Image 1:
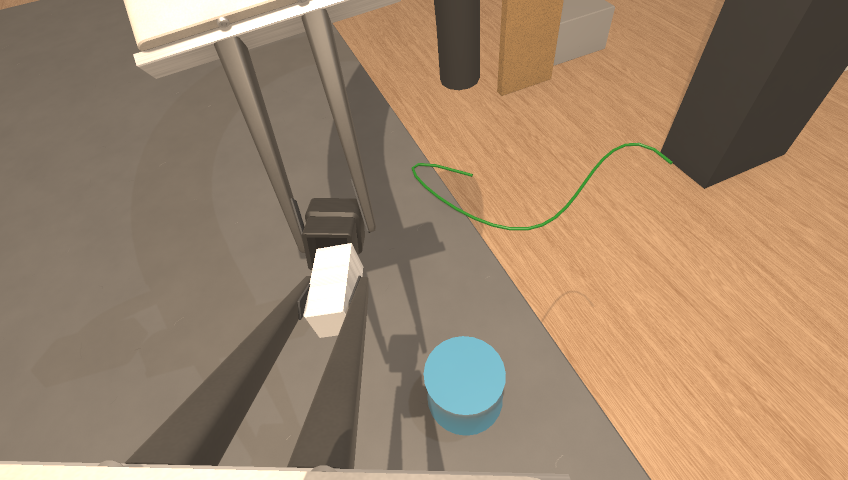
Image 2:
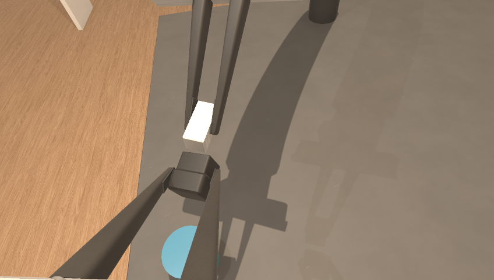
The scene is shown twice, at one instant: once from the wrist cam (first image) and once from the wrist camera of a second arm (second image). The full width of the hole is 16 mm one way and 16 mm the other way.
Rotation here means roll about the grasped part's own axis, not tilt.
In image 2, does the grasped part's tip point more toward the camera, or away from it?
Toward
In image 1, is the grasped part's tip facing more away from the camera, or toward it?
Away
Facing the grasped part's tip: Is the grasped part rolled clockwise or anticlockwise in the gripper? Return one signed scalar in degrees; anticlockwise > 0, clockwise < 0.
-13
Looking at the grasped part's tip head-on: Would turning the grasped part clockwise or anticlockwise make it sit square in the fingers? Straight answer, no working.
Anticlockwise
